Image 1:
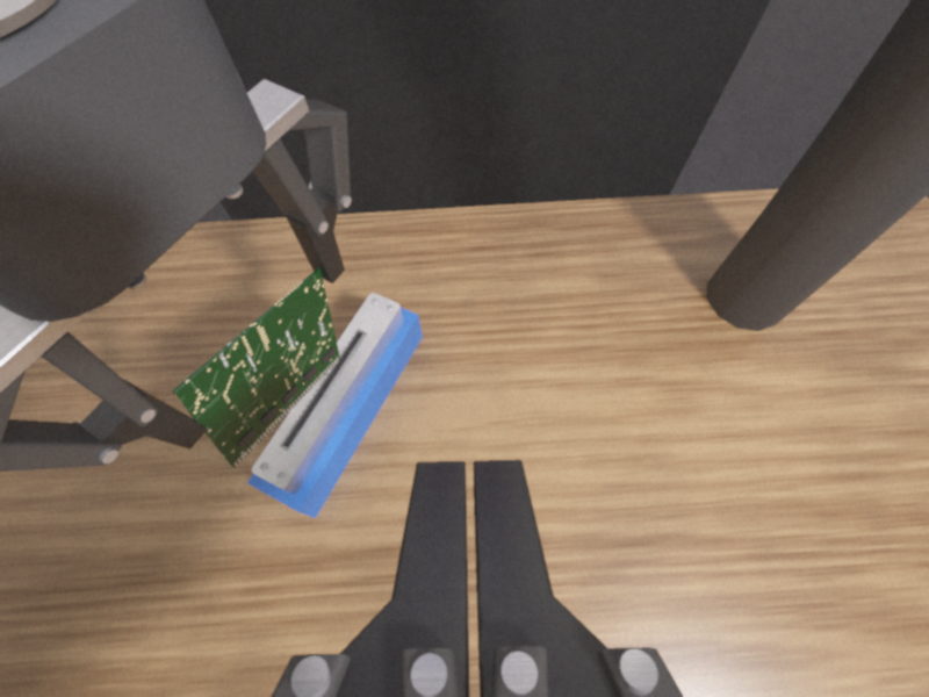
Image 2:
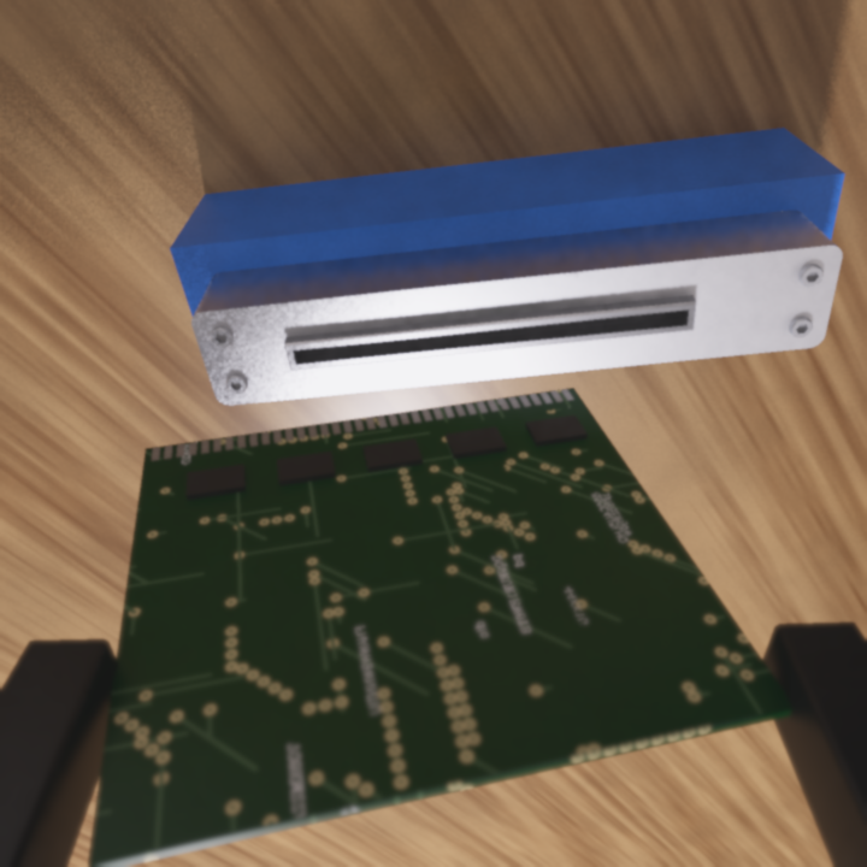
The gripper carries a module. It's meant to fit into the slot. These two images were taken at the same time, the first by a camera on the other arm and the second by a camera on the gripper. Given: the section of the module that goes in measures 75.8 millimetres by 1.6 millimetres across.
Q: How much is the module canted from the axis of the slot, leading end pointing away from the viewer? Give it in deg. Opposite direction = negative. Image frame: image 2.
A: 1

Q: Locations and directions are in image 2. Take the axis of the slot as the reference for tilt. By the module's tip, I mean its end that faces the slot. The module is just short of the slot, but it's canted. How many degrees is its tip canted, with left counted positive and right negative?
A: +12°

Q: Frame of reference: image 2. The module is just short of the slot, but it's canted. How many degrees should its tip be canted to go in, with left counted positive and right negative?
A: -12°

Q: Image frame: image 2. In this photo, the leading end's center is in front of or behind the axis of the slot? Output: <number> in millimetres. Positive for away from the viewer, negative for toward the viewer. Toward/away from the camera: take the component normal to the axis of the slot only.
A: 3.4

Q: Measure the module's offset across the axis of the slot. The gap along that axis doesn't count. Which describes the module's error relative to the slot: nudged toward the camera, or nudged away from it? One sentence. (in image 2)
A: It's nudged away from the camera.

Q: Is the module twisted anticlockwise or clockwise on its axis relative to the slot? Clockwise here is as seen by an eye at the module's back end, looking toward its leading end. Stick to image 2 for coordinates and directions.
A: Clockwise

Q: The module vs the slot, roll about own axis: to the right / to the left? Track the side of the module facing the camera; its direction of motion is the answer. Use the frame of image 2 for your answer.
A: Right

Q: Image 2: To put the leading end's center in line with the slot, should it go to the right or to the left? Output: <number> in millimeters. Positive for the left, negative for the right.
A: -22.4

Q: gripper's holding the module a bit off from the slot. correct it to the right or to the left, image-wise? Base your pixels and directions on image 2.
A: to the right
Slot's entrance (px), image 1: (325, 386)
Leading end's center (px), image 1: (290, 408)
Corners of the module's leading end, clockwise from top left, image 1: (336, 359), (338, 360), (237, 466), (234, 464)
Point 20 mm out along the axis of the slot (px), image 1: (315, 372)
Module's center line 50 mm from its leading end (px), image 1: (266, 351)
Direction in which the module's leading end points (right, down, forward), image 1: [-0.08, 0.60, 0.79]
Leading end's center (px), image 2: (369, 419)
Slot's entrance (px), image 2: (488, 338)
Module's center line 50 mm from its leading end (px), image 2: (429, 640)
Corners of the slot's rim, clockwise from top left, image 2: (292, 350), (689, 309), (687, 325), (295, 365)
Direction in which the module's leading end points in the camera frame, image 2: [-0.22, -0.57, 0.80]
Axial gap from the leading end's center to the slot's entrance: 22.2 mm
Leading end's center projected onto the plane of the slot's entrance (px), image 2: (375, 354)
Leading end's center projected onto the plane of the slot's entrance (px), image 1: (304, 421)

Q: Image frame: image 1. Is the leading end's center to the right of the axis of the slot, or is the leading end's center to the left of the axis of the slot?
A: Left

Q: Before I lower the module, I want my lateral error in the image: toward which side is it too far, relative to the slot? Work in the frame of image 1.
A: The left.
